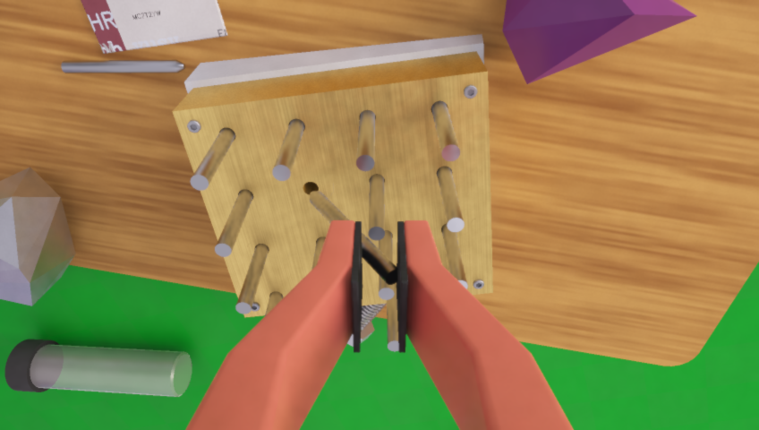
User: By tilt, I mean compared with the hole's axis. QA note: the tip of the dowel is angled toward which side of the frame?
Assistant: Left
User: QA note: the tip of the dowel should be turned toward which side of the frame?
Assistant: Right
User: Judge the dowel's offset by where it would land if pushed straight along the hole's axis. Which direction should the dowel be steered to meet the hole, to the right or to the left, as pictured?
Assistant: It should be steered to the left.
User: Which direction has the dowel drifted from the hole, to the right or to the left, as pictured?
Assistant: It has drifted to the right.
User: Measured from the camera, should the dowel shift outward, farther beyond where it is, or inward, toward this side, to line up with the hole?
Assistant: Outward
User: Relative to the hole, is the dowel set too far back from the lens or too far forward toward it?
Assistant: Too far forward toward the lens, 3.3 mm.
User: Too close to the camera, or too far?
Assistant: Too close.
